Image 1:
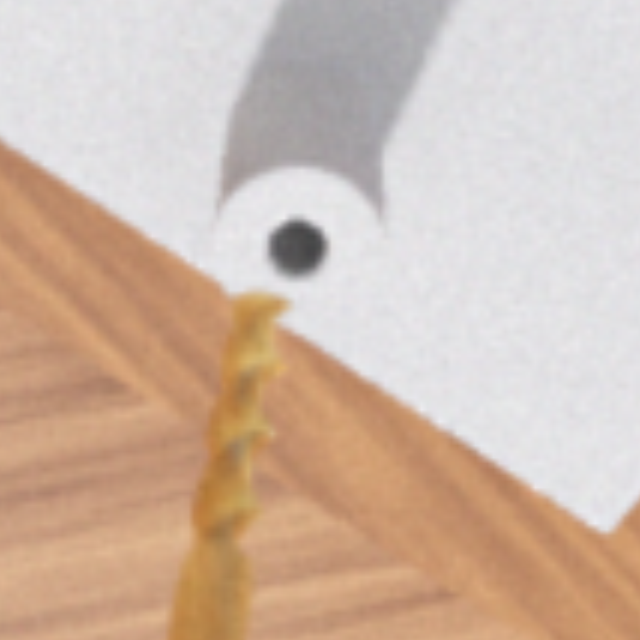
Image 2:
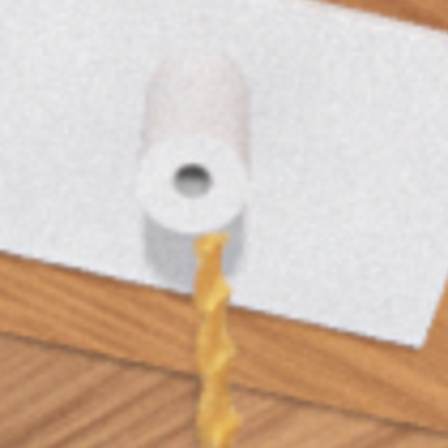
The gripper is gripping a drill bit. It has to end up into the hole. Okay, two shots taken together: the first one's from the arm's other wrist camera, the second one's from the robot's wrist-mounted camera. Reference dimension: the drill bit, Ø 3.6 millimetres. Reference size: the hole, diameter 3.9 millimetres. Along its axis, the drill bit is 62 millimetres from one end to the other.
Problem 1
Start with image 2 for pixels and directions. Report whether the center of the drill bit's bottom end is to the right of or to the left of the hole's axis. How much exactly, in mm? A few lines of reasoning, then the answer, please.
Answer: Leading end at (211, 240), hole at (192, 184)
Gap along the axis ≈ 10.2 mm
Pushed straight in, it lands at (213, 186)
Its miss has a component of 21.5 px to the right
Scale that way ≈ 10.25 px/mm
Offset = 21.5 / 10.25 = 2.1 mm
Answer: 2.1 mm right
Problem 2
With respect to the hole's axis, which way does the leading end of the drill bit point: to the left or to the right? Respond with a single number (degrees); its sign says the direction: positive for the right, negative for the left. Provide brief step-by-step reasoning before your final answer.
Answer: Leading end at (211, 240)
20 mm back along its center line: (217, 372)
If it were straight, that would be at (206, 364)
The difference has a component of 11.1 px to the right
At about 11.97 px/mm, that's 11.1 / 11.97 = 0.9 mm
Its rear end leans asin(0.9 / 20) = 3° that way, so its leading end points to the left
Answer: -3
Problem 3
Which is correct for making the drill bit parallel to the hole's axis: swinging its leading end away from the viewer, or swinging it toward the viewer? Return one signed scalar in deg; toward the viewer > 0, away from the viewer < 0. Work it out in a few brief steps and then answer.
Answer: If it were straight, the drill bit would be seen about 31° from end-on
It's seen about 33° from end-on
Its rear end leans 33 - 31 = 2° away from the viewer, so its leading end points toward the viewer
Answer: -2
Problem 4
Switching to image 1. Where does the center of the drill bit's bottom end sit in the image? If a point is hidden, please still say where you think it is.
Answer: (262, 303)
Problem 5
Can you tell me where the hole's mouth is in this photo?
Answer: (298, 248)
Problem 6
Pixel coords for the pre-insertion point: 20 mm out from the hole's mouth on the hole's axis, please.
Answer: (289, 393)
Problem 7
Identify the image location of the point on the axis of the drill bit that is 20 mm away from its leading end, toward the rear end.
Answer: (238, 446)
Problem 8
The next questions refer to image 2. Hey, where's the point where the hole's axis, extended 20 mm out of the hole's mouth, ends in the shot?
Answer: (185, 295)
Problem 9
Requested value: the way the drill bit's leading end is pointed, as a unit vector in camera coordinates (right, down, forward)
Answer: [-0.02, -0.49, 0.87]
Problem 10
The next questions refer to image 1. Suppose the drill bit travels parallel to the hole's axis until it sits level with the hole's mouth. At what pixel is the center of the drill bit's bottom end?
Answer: (268, 234)
